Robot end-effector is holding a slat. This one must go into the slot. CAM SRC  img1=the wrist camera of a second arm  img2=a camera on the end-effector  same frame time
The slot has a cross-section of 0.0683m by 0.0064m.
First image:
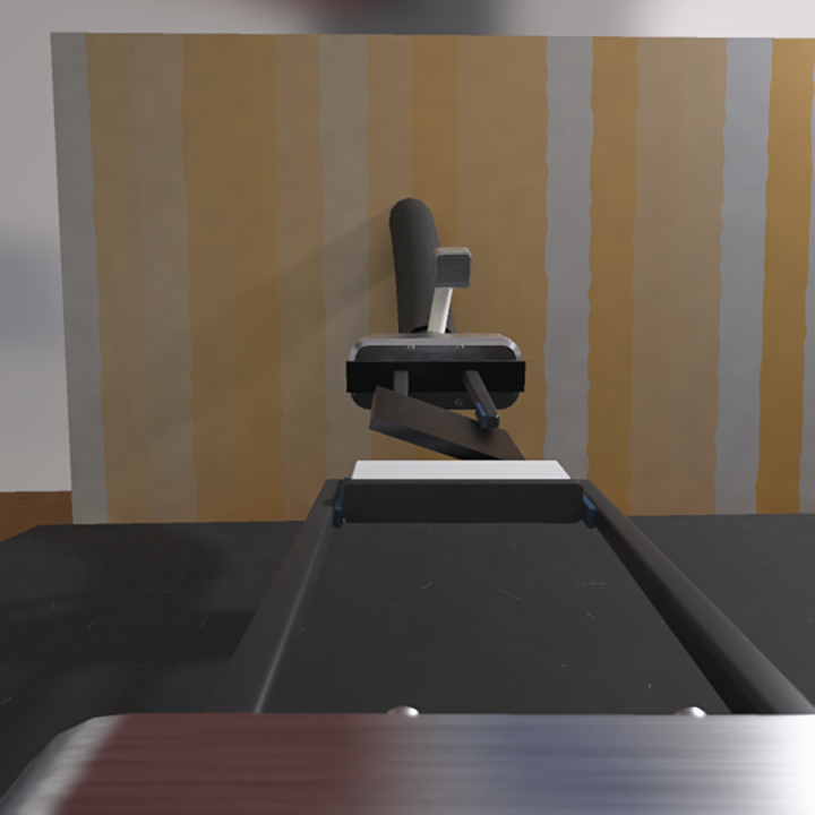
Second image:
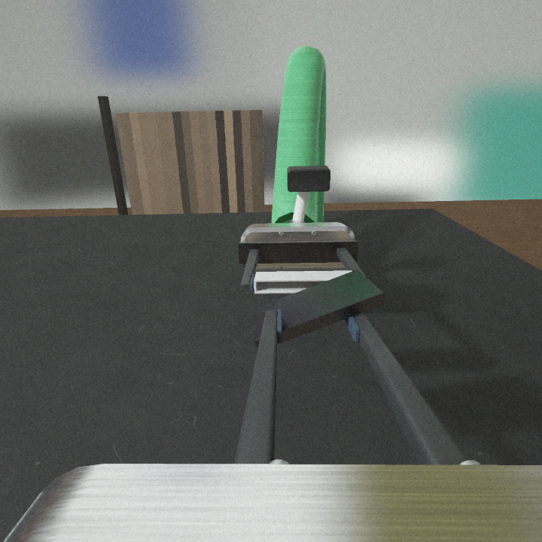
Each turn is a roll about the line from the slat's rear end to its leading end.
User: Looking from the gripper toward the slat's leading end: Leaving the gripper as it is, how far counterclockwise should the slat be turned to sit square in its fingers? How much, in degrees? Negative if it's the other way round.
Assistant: -20.3
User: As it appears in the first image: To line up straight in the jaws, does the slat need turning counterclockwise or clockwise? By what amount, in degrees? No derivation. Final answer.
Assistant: counterclockwise, 20.3°
